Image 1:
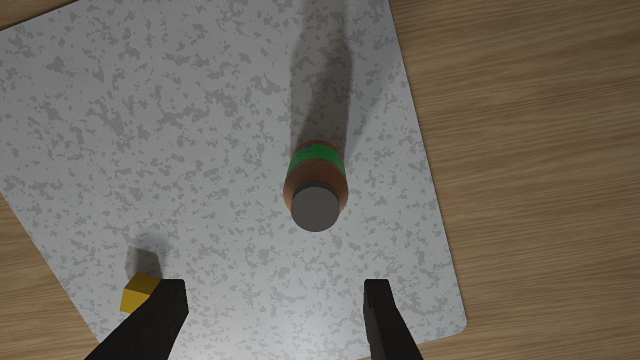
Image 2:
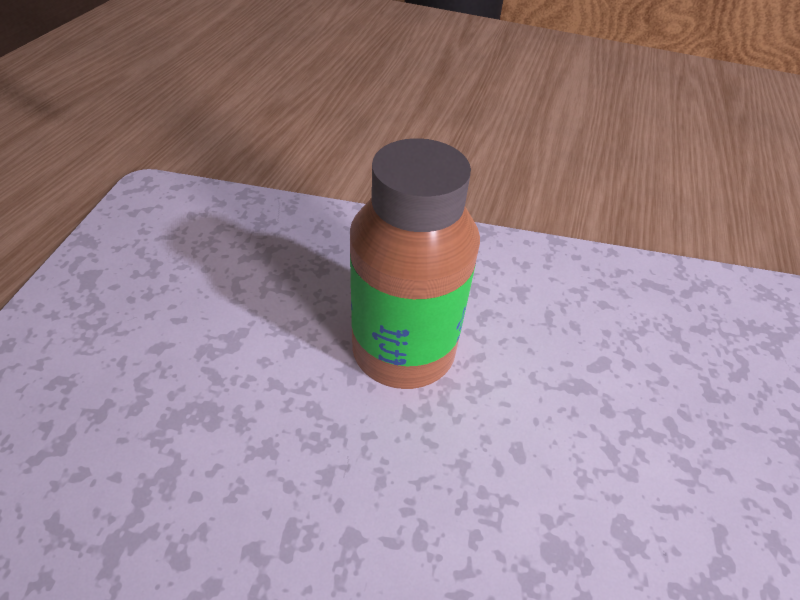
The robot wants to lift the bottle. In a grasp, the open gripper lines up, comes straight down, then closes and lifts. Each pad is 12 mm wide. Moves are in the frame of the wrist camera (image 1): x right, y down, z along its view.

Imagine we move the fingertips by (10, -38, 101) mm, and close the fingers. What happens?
It's held firmly, and lifts cleanly.
